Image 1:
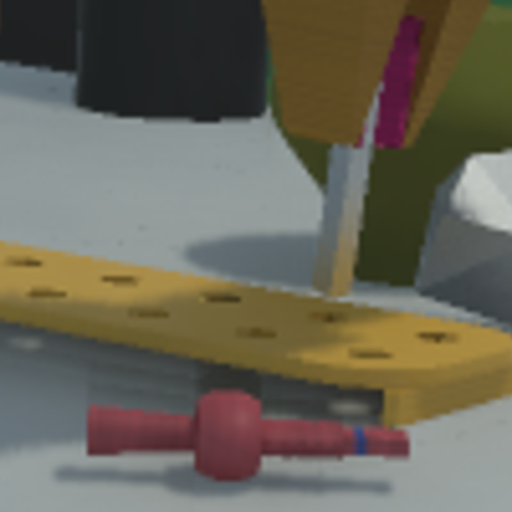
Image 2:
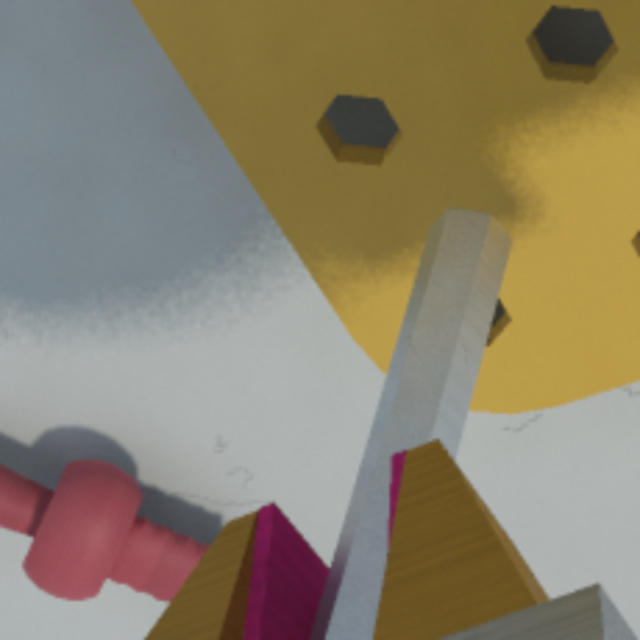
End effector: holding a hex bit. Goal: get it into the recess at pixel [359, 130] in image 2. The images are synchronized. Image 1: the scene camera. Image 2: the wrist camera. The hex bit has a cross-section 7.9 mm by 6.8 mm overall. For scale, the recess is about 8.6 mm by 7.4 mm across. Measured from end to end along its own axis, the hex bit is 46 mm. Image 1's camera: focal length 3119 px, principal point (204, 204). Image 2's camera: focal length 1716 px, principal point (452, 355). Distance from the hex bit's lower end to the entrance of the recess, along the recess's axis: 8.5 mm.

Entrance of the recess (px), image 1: (256, 333)
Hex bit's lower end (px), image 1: (331, 288)
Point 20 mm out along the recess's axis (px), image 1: (262, 221)
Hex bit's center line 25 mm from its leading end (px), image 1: (349, 165)
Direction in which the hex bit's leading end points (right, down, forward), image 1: [-0.10, 0.86, 0.50]
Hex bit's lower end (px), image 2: (472, 228)
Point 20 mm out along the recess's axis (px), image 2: (320, 248)
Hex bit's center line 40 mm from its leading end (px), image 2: (363, 621)
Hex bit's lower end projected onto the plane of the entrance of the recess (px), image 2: (483, 180)
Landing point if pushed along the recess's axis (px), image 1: (328, 335)

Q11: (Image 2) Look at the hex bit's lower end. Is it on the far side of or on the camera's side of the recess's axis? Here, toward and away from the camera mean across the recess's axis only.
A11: Far side

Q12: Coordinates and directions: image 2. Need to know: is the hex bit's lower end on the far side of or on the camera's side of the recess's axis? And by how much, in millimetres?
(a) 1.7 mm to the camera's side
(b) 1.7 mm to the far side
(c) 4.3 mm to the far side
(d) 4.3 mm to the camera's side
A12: b

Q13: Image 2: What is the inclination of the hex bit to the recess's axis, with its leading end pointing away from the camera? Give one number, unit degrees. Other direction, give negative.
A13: -21

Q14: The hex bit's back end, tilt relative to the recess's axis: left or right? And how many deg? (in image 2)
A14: Left, 2°

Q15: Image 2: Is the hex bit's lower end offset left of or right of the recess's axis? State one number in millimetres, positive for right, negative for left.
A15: 12.8
